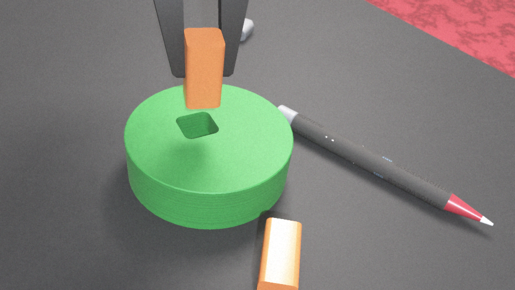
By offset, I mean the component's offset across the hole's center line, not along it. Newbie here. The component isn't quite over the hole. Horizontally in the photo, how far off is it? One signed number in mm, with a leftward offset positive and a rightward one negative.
-1.8 mm
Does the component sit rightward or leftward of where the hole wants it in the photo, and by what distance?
Rightward, 1.8 mm
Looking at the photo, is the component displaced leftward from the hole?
No
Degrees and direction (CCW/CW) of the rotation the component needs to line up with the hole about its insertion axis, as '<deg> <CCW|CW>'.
15 CCW
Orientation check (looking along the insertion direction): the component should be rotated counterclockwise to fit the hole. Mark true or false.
True
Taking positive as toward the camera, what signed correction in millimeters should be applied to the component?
-4.5 mm
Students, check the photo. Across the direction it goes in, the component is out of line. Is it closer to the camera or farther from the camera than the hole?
Closer
